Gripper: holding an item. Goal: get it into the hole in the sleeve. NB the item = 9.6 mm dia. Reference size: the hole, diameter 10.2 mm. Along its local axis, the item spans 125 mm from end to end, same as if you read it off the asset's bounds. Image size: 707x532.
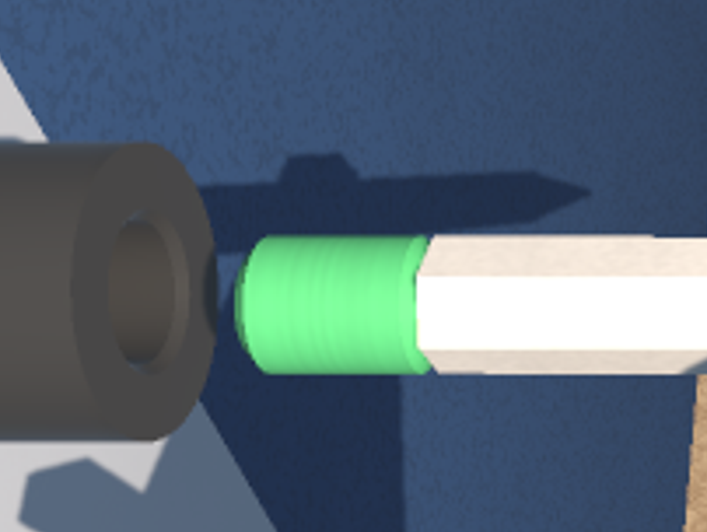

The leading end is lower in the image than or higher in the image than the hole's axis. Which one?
lower

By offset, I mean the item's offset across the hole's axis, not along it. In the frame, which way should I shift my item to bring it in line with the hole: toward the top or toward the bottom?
top
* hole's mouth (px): [150, 292]
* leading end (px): [257, 304]
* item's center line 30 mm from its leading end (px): [686, 306]
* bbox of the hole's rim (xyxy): [113, 219, 185, 364]
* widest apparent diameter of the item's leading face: 109 px
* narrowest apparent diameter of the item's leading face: 45 px
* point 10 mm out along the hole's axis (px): [292, 291]
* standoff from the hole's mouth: 7.4 mm
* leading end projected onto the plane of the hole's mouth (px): [152, 304]
